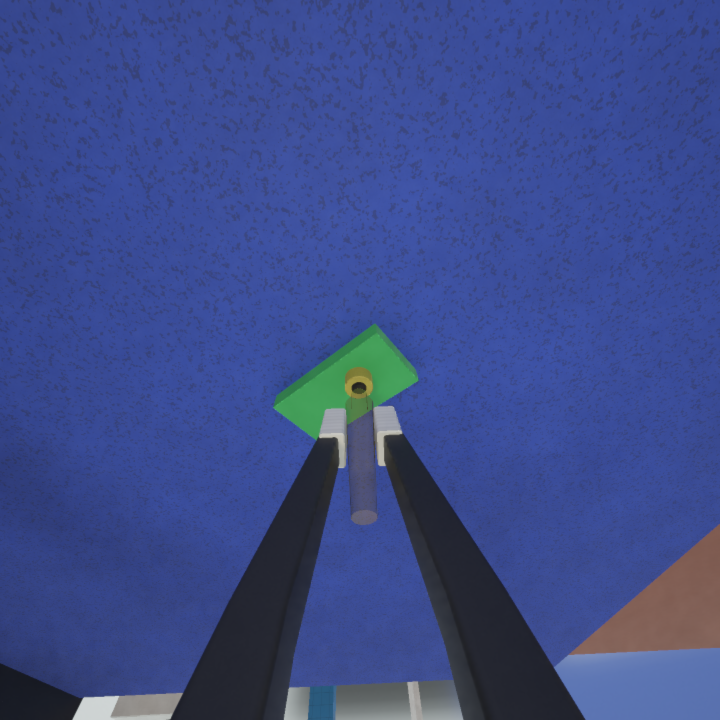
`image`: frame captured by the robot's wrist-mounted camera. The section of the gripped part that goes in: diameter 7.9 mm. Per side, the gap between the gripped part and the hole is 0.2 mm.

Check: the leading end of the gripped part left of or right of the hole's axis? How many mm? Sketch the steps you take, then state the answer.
Tip at [358, 394], hole at [359, 388]
Gap along the axis ≈ 10.2 mm
Pushed straight in, it lands at [358, 382]
Its miss has a component of 0.3 px left
Scale that way ≈ 1.89 px/mm
Offset = 0.3 / 1.89 = 0.2 mm
=> left, 0.2 mm

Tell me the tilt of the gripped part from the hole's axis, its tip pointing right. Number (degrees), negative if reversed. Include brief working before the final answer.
Tip at [358, 394]
50 mm back along its center line: [362, 483]
If it were straight, that would be at [362, 483]
The difference has a component of 0.0 px left
At about 2.78 px/mm, that's 0.0 / 2.78 = 0.0 mm
Its tail end leans asin(0.0 / 50) = 0° that way
=> 0

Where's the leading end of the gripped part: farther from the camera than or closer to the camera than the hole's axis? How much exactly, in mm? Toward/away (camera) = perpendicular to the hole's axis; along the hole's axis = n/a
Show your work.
Tip at [358, 394], hole at [359, 388]
Gap along the axis ≈ 10.2 mm
Pushed straight in, it lands at [358, 382]
Its miss has a component of 6.1 px closer to the camera
Scale that way ≈ 1.5 px/mm
Offset = 6.1 / 1.5 = 4.1 mm
=> closer, 4.1 mm

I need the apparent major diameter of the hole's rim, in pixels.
15 px

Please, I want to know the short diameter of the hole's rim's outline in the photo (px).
12 px

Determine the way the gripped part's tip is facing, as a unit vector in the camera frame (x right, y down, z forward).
[-0.03, -0.54, 0.84]

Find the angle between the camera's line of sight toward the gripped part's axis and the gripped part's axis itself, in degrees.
39°

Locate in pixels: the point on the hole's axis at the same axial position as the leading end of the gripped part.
[359, 400]

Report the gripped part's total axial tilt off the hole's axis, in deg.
0°

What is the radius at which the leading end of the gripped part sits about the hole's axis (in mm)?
4.1 mm
